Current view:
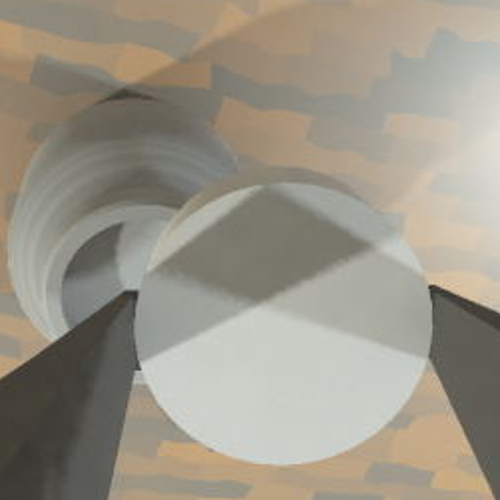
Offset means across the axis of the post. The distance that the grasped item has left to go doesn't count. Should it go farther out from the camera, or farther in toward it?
Farther out from the camera, 8 mm.

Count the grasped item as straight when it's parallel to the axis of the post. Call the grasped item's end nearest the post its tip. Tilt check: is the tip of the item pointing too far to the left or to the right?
right

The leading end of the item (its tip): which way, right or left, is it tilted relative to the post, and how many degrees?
Right, 6°

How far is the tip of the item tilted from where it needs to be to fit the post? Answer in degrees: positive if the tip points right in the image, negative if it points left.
+6°

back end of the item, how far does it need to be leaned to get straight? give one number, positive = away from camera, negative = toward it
+10°

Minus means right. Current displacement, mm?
-28 mm

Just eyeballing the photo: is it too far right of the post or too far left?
It's too far right.

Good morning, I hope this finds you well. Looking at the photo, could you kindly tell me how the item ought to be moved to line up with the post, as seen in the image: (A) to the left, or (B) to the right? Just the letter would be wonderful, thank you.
A
